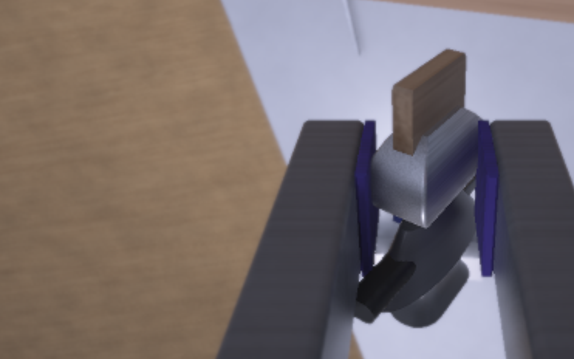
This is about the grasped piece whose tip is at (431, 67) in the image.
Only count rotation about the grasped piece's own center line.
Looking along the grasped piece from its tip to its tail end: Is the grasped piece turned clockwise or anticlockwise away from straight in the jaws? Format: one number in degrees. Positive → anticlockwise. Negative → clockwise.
-31
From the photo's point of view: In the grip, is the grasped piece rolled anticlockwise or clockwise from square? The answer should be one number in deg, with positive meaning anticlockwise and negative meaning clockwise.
-31
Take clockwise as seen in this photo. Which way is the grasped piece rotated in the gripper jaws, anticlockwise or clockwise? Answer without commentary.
Clockwise
